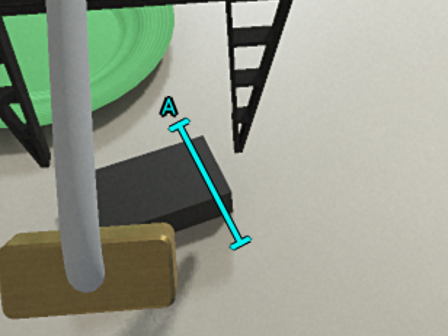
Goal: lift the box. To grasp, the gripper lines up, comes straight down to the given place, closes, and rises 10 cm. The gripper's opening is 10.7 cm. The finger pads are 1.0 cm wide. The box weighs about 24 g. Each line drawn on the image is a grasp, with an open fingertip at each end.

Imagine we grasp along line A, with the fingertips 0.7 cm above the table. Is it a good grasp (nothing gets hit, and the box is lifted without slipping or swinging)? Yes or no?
Yes
